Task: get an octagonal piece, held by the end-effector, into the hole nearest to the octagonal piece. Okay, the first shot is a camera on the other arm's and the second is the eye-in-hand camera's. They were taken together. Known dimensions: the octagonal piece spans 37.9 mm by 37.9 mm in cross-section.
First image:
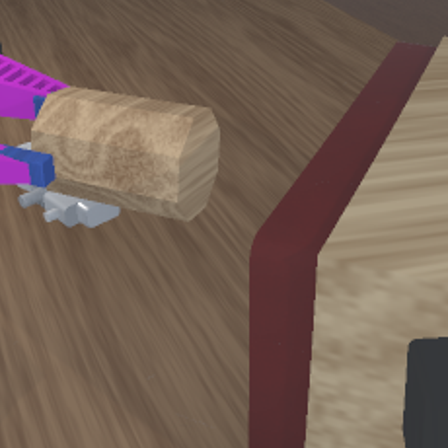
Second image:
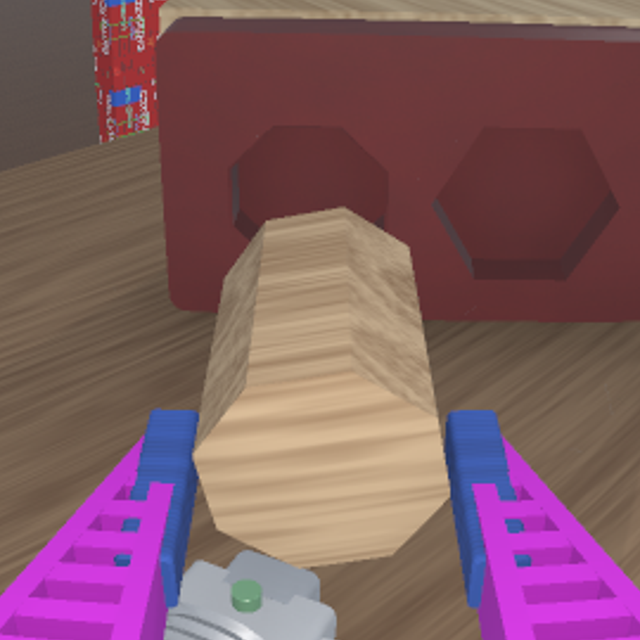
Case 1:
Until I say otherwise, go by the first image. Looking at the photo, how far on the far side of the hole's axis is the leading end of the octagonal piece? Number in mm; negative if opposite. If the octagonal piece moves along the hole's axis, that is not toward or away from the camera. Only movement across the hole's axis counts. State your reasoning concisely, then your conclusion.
The first image: tip at (199, 164), hole at (363, 197)
The second image: tip at (323, 296), hole at (307, 201)
Let g be the gap along the axis, d the offset away from the first image's camera, and s the offset downward in the first image
s ≈ 0.4 mm
In the first image it looks 58.4 mm out along the axis: 0.98 g - 0.2 d = 58.4
In the second image it looks 7.0 mm across the axis (right is positive): -0.74 d + 0.68 s = 7.0
Solving: g = 57.7 mm, d = -9.1 mm
=> -9.1
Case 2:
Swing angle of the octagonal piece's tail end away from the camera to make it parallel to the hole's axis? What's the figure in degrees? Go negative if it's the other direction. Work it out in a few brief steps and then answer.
Tip at (199, 164)
50 mm back along its center line: (77, 142)
If it were straight, that would be at (82, 138)
The difference has a component of 4.2 px closer to the camera
At about 1.41 px/mm, that's 4.2 / 1.41 = 3.0 mm
Its tail end leans asin(3.0 / 50) = 3° that way, so its tip points farther from the camera
=> 3
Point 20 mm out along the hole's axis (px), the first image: (308, 186)
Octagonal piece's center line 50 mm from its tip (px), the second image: (323, 445)
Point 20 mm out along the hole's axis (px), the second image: (300, 234)
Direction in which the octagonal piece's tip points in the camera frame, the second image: [0.00, -0.31, 0.95]
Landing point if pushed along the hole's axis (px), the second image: (339, 186)
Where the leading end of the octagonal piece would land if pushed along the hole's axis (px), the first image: (358, 197)
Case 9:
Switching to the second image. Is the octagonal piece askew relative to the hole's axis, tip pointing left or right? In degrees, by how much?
Left, 4 degrees
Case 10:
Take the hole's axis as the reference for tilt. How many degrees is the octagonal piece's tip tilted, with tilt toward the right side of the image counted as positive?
-4°
